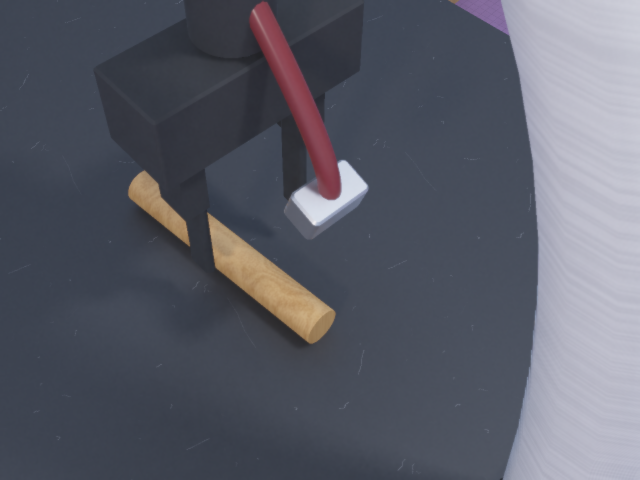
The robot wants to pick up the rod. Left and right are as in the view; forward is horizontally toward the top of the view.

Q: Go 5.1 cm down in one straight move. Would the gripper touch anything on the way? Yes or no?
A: Yes
